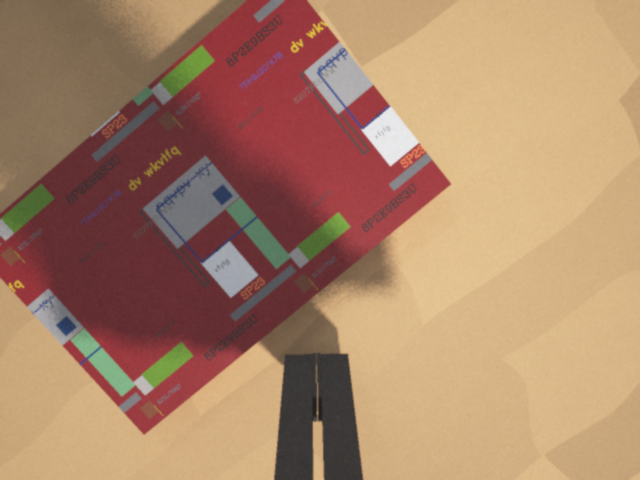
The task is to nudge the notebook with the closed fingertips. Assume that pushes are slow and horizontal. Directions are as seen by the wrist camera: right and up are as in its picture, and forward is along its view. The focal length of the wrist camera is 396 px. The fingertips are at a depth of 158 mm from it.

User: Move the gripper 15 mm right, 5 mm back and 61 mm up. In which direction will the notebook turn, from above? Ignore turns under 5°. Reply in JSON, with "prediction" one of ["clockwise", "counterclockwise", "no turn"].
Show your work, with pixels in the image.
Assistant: The push goes from [316, 364] to [355, 212].
In the image, it goes mostly up.
The center of mass is at [214, 212].
The push's line passes right of the center of mass.
Pushing up, right of the center of mass, turns it counterclockwise.
Answer: {"prediction": "counterclockwise"}

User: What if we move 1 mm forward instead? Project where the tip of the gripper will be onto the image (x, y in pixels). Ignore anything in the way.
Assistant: [316, 363]

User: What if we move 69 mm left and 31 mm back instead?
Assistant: [100, 394]

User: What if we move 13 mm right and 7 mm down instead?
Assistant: [350, 382]
